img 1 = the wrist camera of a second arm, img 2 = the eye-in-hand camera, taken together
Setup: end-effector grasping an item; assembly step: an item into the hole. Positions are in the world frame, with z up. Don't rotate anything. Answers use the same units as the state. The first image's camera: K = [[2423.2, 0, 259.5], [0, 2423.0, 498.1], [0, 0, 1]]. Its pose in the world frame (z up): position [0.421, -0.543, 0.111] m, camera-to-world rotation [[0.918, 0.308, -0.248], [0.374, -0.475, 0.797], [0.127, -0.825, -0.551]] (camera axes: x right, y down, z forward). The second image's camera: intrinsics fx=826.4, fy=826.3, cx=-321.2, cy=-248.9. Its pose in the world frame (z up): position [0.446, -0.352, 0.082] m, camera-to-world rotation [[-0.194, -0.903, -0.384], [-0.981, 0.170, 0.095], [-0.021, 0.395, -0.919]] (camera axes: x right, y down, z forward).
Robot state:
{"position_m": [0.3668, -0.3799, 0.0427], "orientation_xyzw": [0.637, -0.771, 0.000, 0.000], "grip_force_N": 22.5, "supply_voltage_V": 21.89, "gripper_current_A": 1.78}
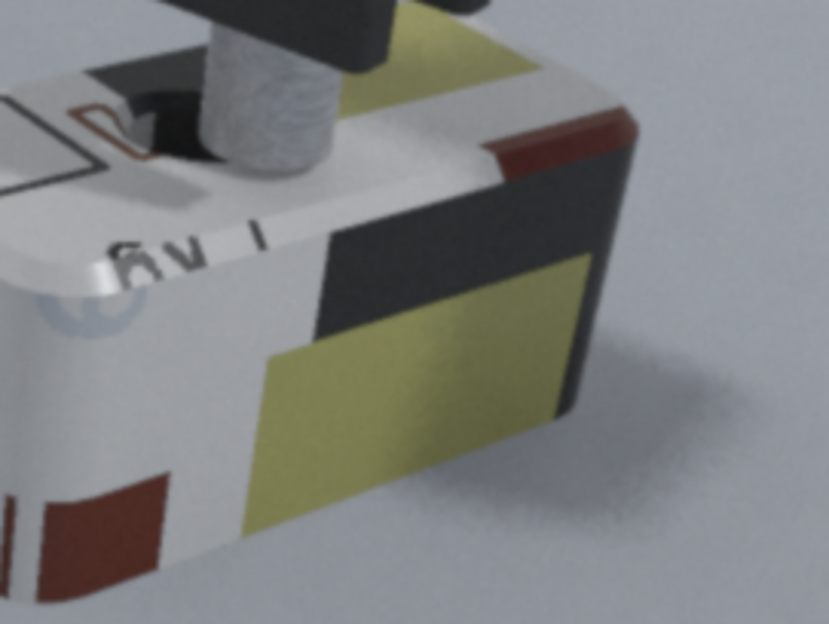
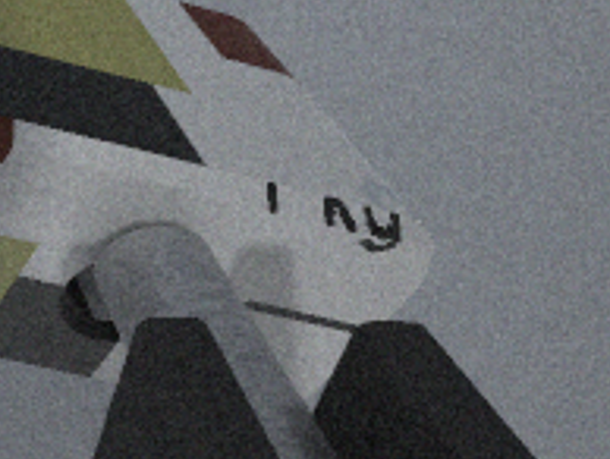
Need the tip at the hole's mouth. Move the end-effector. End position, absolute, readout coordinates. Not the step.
[0.3603, -0.3786, 0.0414]

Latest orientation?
[0.637, -0.771, 0.000, 0.000]
